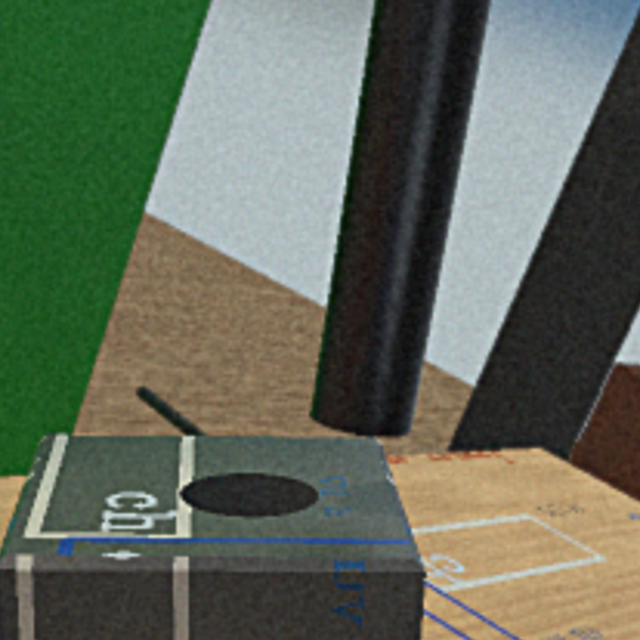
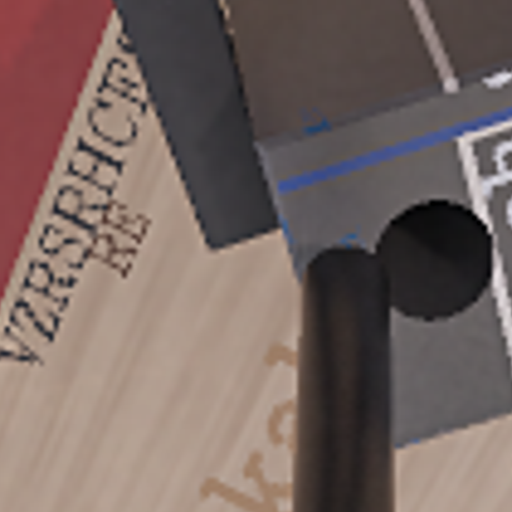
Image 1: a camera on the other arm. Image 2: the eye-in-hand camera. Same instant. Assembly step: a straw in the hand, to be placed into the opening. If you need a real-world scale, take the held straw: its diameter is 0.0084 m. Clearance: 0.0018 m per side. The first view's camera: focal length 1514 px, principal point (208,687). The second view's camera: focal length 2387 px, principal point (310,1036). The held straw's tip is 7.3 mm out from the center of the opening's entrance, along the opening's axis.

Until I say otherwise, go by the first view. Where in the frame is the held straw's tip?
(360,422)

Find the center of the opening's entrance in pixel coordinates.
(249,494)

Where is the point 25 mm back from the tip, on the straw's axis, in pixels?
(416,97)

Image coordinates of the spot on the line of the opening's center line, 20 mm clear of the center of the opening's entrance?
(253,255)

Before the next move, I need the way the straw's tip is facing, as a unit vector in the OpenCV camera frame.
[-0.12, 0.90, 0.42]

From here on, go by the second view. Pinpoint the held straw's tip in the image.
(345,288)

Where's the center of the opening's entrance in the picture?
(434,261)

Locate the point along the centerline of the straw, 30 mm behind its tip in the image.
(343,444)

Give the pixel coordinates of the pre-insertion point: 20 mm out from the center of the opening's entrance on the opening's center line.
(464,348)

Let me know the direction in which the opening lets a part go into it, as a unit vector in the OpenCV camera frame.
[-0.10, -0.64, 0.76]

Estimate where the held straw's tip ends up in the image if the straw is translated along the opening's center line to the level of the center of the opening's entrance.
(337,257)

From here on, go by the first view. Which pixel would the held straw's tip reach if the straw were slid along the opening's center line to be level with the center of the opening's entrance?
(356,507)

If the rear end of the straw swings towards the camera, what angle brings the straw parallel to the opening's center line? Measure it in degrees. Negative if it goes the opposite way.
1

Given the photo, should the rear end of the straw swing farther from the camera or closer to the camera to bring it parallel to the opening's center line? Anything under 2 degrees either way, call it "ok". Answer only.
ok

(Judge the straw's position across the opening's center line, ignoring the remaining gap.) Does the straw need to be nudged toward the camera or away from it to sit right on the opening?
Away from it

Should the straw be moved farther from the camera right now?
Yes

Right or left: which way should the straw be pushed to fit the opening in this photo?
It should be pushed to the left.

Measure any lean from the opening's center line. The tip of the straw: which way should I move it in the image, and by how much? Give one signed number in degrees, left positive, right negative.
-7°
